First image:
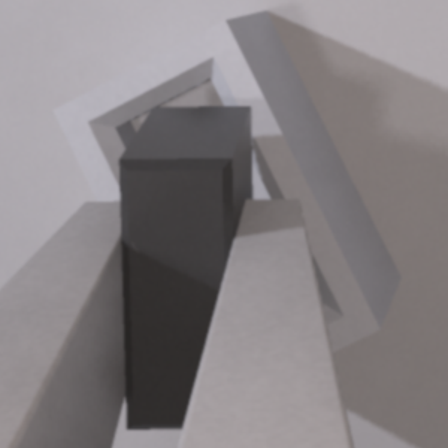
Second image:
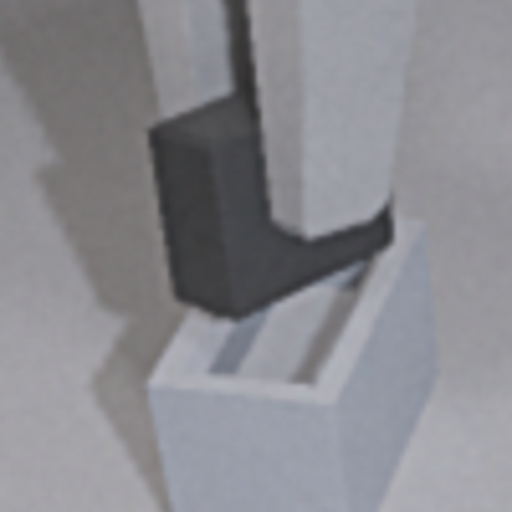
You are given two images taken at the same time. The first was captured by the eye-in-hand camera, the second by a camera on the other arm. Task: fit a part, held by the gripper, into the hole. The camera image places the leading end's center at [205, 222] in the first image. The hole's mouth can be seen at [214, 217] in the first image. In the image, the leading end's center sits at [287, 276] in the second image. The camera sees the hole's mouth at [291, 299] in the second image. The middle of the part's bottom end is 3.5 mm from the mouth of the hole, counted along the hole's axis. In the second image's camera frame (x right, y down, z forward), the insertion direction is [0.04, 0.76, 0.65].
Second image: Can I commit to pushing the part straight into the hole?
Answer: Not yet. Tilt the part's tail end 10 deg to the near side, pivoting on its leading end. Twist it 27 deg counterclockwise, as seen from its tail end. Then guide it straight in.
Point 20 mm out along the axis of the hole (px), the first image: [168, 256]
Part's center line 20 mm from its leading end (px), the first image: [181, 287]
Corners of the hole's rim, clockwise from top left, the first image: [109, 129], [206, 79], [320, 307], [221, 357]
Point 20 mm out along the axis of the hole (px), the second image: [271, 159]
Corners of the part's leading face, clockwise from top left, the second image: [185, 304], [334, 233], [385, 249], [236, 323]
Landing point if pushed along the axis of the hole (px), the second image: [290, 300]
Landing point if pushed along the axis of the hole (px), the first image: [213, 216]
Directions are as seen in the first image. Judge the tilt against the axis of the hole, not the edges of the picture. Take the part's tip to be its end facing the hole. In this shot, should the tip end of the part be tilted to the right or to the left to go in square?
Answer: It should be tilted to the right.
